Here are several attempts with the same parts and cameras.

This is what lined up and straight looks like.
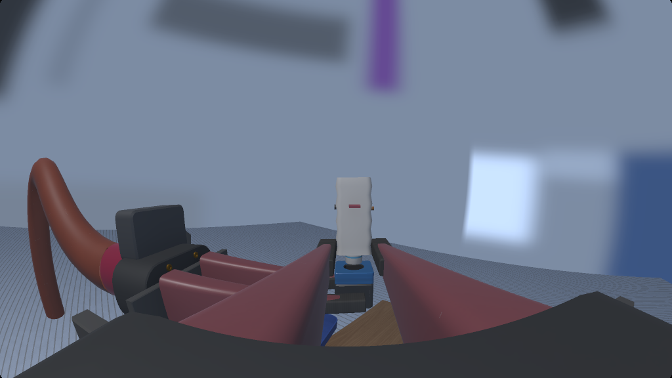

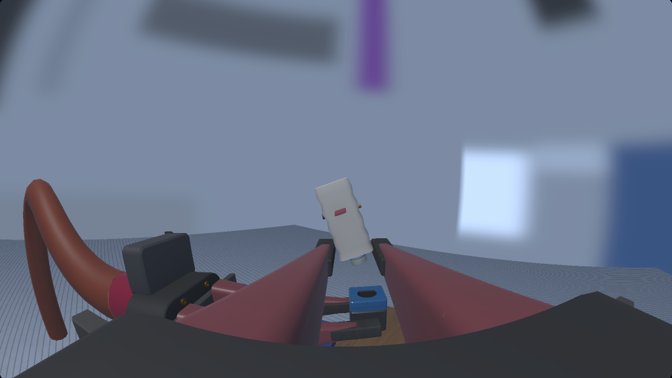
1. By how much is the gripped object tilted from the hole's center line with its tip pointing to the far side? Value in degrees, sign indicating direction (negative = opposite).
5.7
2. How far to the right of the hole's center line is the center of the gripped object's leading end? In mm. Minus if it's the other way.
-4.4
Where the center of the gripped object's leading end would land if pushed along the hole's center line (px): (360, 294)
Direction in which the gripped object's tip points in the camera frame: [0.34, 0.94, 0.08]

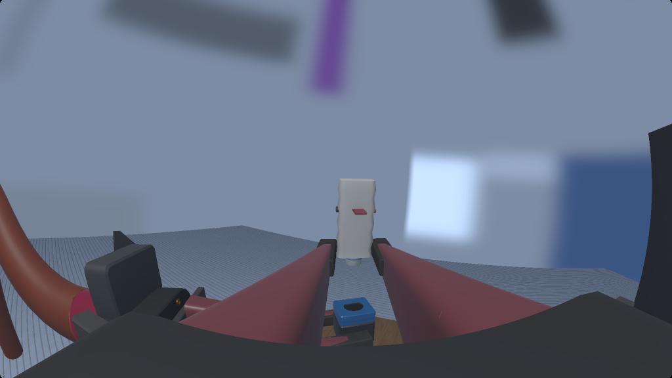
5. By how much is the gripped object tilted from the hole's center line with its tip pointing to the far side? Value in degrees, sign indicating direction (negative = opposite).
7.4
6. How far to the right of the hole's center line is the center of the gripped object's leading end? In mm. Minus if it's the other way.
-0.6
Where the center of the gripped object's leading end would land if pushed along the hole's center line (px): (352, 304)
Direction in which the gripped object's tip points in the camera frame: [-0.03, 0.99, 0.15]

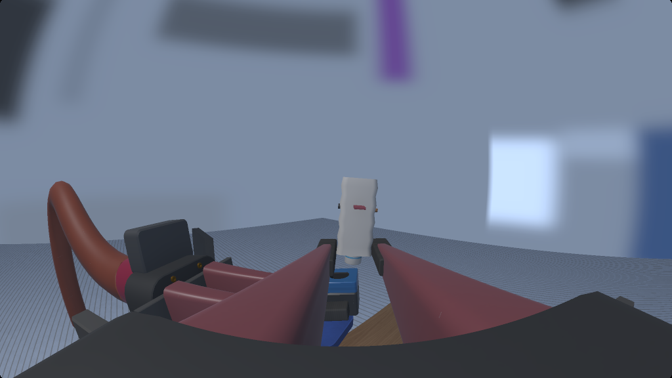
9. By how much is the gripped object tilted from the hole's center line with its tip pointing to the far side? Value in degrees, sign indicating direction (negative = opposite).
0.4
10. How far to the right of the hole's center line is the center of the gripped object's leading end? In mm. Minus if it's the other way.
8.9
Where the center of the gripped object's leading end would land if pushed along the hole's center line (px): (353, 274)
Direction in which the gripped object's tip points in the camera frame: [-0.07, 1.00, 0.05]

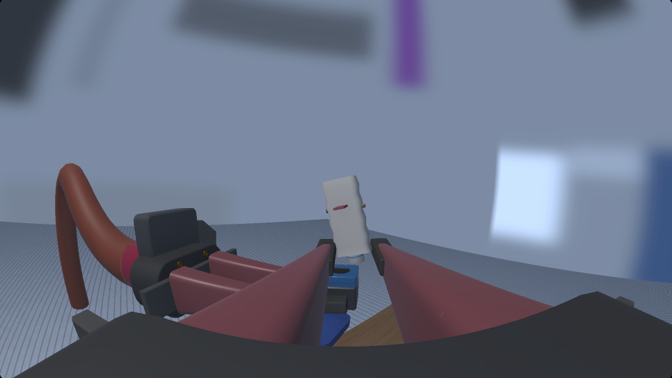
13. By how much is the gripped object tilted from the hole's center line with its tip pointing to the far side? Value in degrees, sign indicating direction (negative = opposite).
-1.5
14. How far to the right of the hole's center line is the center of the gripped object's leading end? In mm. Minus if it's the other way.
10.0
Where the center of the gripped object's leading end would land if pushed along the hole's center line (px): (356, 275)
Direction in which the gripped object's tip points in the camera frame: [0.21, 0.98, -0.01]

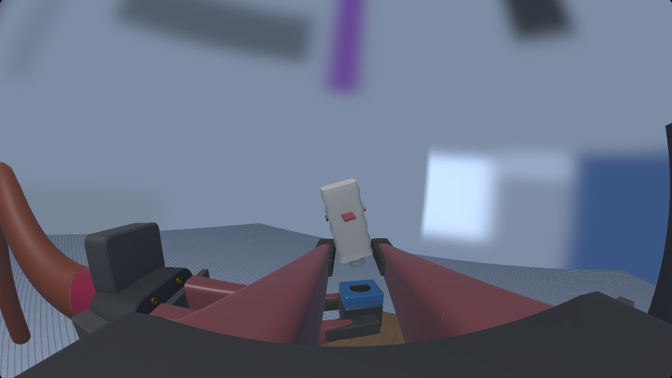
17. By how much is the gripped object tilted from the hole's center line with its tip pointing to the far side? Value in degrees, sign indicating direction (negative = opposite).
13.8
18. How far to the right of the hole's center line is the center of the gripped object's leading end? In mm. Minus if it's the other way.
-2.0
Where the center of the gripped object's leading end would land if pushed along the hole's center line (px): (357, 281)
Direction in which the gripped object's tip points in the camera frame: [0.24, 0.94, 0.23]

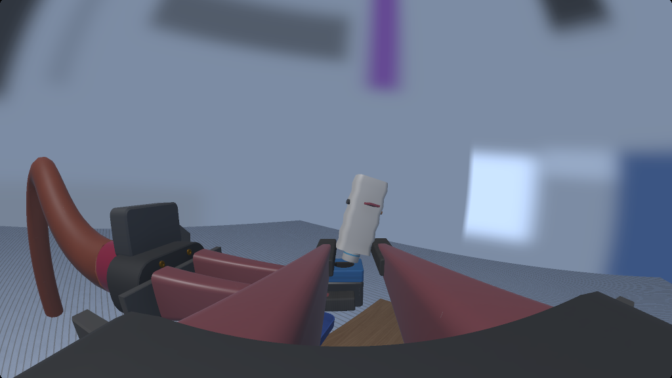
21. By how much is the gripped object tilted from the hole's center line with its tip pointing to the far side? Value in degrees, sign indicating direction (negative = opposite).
-7.9
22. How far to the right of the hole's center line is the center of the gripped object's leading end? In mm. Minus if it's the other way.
3.5
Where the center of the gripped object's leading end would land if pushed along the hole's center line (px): (349, 264)
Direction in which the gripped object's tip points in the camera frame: [-0.26, 0.96, -0.10]

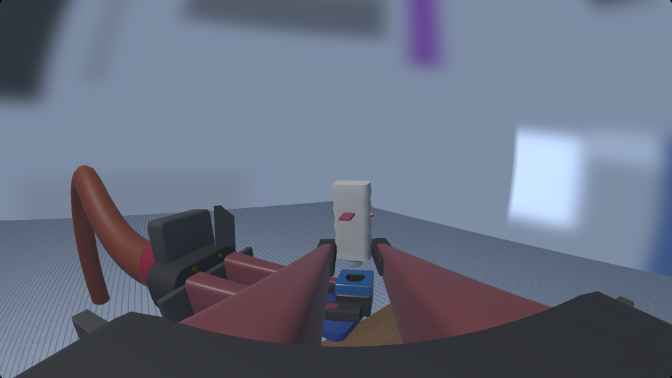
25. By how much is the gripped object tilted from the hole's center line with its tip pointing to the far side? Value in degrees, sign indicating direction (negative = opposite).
8.1
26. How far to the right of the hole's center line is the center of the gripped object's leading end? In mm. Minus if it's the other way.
-0.6
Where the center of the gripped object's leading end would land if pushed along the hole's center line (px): (354, 279)
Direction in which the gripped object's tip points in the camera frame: [0.06, 0.97, 0.25]
